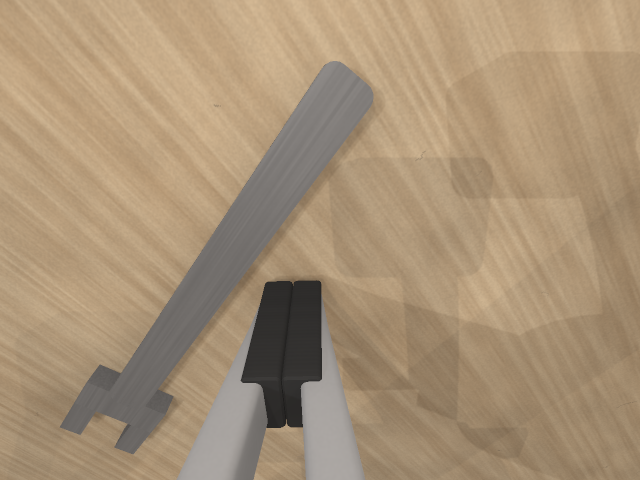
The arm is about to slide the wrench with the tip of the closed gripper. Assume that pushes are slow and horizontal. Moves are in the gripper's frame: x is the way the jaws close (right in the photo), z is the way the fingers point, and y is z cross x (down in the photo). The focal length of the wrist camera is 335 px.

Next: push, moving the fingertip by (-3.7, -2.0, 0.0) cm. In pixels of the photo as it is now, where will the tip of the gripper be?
(164, 251)

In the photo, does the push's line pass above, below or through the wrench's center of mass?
Above it

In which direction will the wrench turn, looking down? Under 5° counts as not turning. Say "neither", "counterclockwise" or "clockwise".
counterclockwise
